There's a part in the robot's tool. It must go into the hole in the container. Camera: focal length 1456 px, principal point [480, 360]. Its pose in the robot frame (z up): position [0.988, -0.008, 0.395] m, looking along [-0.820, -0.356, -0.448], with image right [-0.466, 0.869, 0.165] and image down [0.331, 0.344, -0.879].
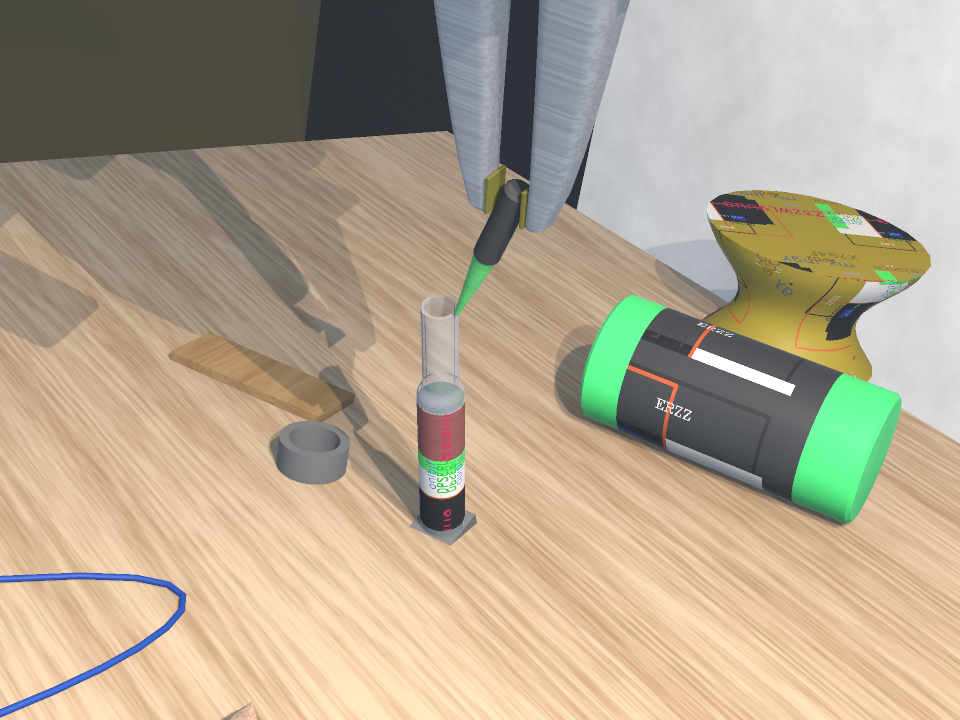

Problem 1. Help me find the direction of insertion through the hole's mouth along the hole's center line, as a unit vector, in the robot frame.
[-0.31, 0.01, -0.95]

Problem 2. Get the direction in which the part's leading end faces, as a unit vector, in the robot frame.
[-0.35, -0.36, -0.87]

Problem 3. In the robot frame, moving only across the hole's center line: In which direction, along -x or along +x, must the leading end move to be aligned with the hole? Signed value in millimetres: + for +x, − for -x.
-1.6

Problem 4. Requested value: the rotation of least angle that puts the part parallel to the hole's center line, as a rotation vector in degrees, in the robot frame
[20, -4, -7]

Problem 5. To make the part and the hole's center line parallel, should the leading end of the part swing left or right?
Right

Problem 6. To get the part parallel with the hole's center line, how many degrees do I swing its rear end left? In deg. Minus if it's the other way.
16

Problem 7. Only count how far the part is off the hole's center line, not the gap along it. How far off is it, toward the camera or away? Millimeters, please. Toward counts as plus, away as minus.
+5.7 mm

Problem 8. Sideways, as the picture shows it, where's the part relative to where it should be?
Too far right

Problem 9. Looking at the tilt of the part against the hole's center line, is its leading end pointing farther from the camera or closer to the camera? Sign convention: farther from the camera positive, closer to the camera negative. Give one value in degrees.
15

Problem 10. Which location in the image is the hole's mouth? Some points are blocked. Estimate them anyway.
[439, 307]

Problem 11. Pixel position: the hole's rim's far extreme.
[439, 297]

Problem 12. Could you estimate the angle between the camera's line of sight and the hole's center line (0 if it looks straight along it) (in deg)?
50

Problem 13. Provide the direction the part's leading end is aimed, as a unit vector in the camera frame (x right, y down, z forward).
[-0.29, 0.52, 0.80]

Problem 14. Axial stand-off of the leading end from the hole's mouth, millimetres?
1.6 mm

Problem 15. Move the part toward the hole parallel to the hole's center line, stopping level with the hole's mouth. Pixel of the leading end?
[456, 316]
